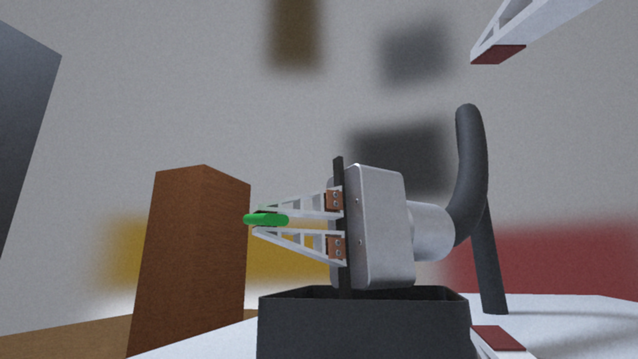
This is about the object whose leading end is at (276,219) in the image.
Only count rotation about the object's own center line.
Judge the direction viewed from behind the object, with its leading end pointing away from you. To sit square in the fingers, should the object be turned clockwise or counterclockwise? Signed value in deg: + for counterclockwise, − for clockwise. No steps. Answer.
0
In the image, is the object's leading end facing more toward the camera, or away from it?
Toward
